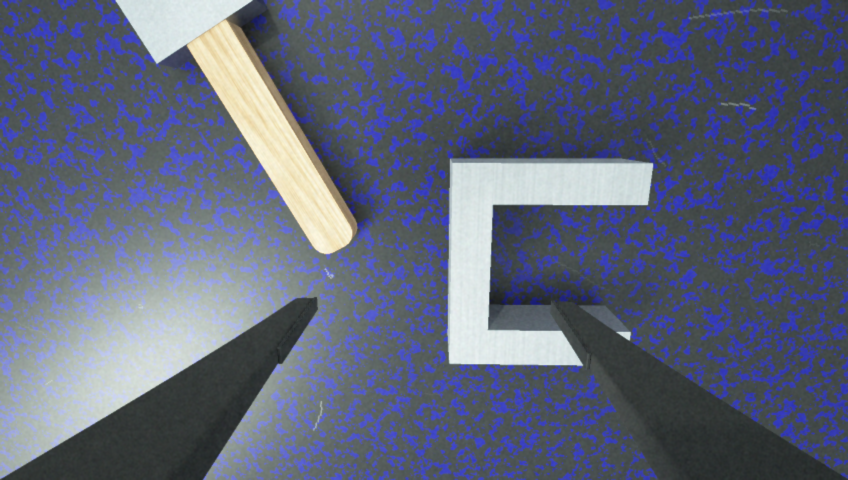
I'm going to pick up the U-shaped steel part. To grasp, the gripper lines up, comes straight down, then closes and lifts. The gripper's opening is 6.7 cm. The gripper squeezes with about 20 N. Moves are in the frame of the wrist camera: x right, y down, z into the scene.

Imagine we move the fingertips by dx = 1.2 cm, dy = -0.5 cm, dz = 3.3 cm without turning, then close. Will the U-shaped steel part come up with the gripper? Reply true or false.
false

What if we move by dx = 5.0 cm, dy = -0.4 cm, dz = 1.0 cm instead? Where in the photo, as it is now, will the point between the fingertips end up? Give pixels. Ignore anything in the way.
(592, 285)

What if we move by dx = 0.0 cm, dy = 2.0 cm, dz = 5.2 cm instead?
(430, 332)

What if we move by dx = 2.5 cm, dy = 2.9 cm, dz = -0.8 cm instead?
(526, 416)

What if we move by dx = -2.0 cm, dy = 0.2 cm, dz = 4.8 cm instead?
(381, 291)

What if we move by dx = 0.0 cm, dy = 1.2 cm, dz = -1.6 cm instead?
(434, 365)

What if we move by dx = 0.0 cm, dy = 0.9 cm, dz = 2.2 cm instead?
(433, 322)

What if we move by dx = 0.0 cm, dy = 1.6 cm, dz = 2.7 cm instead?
(431, 339)
